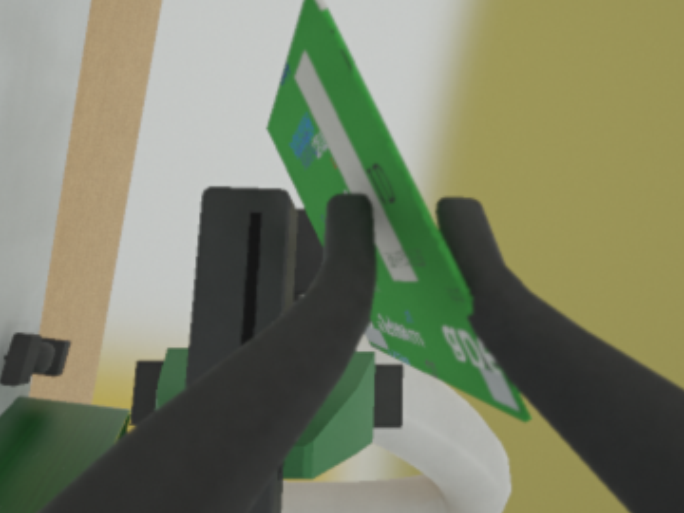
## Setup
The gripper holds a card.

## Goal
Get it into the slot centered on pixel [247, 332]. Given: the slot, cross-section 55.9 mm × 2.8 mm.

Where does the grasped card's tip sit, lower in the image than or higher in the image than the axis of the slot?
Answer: Higher

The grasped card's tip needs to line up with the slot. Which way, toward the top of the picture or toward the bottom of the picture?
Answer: Down

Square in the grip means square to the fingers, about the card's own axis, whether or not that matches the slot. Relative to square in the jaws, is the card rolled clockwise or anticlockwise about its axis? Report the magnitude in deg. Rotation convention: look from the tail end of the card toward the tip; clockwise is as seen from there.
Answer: 29 degrees anticlockwise

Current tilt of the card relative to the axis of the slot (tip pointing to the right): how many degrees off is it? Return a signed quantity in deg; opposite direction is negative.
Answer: -8

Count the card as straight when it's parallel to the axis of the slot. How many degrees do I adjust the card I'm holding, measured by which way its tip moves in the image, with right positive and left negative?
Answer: 8°

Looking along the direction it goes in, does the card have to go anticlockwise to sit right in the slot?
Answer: No
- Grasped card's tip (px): [319, 234]
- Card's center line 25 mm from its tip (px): [335, 227]
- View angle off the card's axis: 8 degrees
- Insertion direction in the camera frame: [-0.08, 0.23, 0.97]
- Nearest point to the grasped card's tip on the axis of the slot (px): [241, 336]
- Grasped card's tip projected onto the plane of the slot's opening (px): [319, 237]
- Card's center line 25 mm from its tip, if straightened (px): [317, 226]
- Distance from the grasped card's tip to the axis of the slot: 27.3 mm
